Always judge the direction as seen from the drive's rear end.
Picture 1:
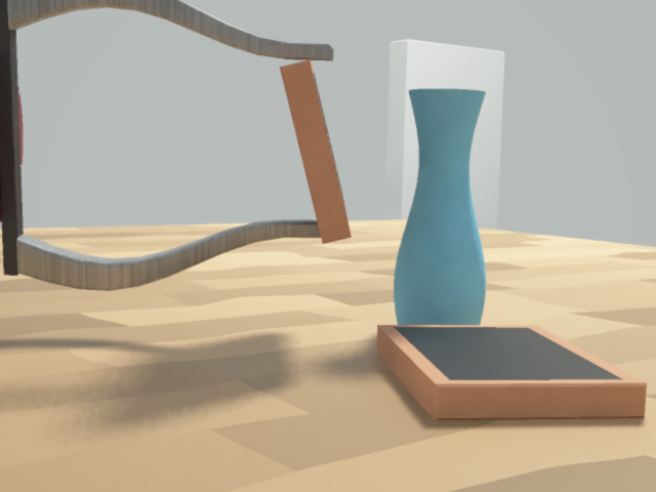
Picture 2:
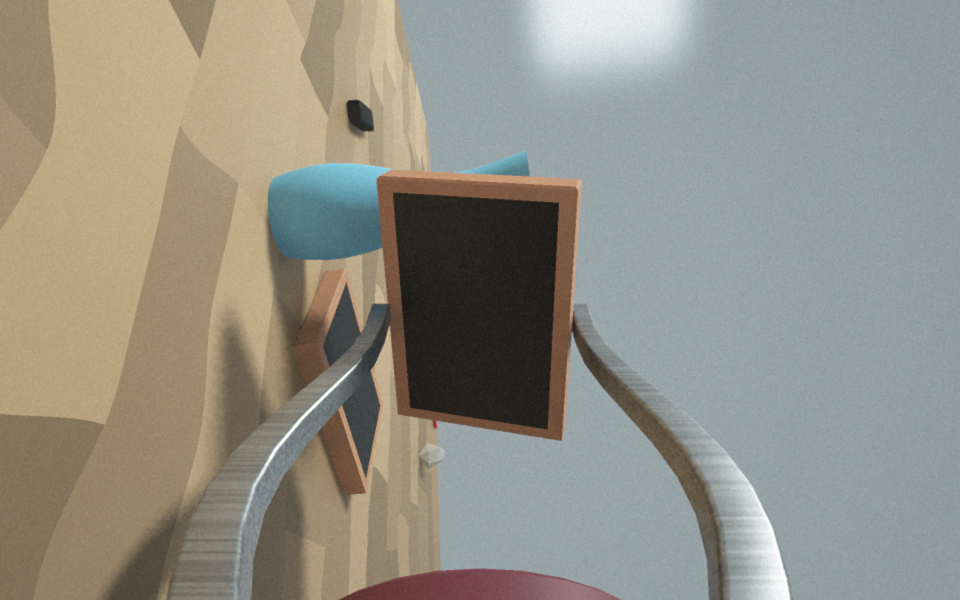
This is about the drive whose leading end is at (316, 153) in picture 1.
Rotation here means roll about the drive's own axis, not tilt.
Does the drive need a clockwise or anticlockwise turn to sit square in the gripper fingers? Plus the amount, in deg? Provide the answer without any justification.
anticlockwise, 15.0°
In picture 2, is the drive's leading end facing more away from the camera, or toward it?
away
